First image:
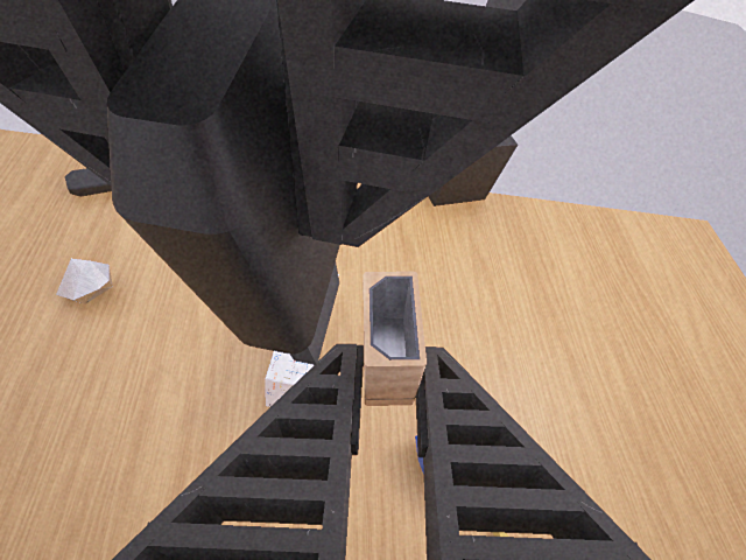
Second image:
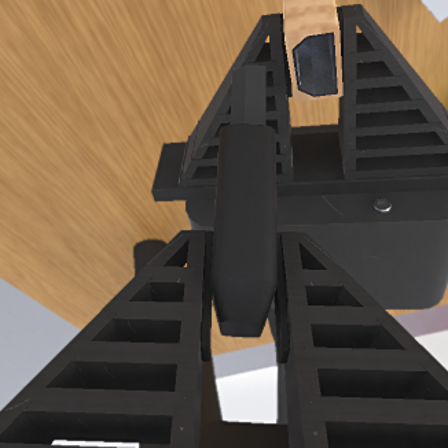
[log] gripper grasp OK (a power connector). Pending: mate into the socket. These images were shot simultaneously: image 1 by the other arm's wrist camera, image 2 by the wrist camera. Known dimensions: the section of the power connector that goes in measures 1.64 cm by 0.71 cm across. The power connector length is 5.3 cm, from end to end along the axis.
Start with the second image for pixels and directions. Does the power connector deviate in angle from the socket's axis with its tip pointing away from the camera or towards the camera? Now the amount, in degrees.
8 deg towards

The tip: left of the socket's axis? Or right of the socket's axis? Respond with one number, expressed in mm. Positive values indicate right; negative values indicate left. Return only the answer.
-15.1

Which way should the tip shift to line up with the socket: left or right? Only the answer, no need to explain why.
Right

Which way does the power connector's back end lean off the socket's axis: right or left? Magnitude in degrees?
1 deg left

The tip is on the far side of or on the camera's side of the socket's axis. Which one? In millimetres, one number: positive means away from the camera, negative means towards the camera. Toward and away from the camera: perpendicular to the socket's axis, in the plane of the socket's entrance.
3.2

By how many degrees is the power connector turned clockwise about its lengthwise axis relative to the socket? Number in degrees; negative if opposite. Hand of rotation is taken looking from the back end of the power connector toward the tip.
13

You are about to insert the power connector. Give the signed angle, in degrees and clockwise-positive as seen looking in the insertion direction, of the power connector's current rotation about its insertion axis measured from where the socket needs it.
+13°
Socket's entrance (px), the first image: (392, 315)
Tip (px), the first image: (310, 319)
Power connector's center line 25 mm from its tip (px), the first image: (282, 249)
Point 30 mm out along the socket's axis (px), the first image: (406, 202)
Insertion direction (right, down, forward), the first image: [-0.02, 0.56, 0.83]
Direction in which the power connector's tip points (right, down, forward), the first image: [0.01, 0.45, 0.89]
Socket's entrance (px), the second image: (315, 67)
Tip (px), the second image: (247, 87)
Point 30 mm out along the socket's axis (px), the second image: (327, 180)
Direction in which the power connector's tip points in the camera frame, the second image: [0.06, -0.87, 0.49]
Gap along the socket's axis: 1.7 mm
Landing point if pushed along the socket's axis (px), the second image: (247, 82)
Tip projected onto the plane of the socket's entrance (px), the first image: (311, 323)
